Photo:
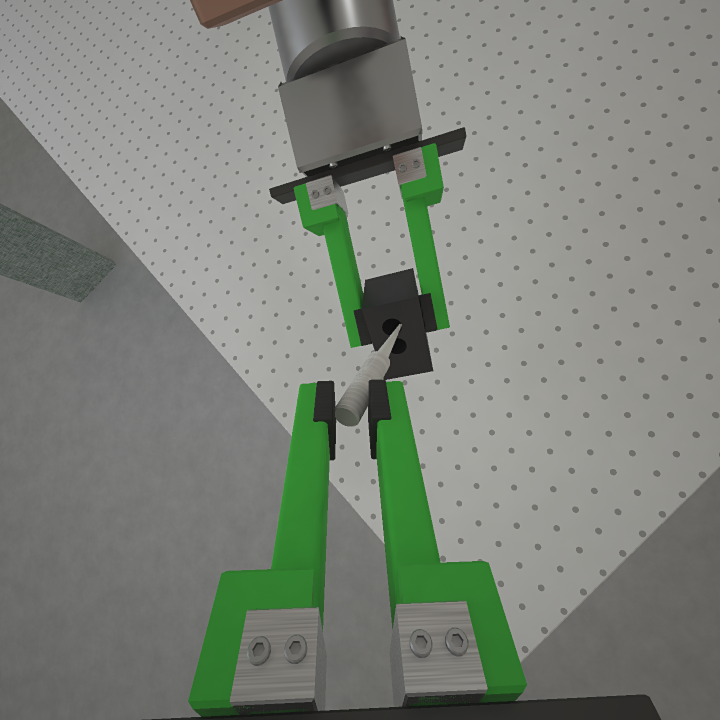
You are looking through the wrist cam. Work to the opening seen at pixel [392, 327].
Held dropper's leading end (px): [400, 324]
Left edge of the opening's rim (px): [382, 327]
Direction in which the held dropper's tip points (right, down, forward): [0.36, -0.54, 0.76]
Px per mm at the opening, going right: 1.6
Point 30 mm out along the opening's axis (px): [392, 353]
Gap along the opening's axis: 0 mm
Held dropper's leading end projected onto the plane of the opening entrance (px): [400, 324]

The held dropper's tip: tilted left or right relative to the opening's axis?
Right

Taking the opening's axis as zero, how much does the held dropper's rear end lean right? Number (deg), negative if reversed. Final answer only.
-18

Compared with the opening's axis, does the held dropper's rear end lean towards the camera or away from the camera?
Towards

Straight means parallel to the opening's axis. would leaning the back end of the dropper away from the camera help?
yes
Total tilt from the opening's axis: 18°
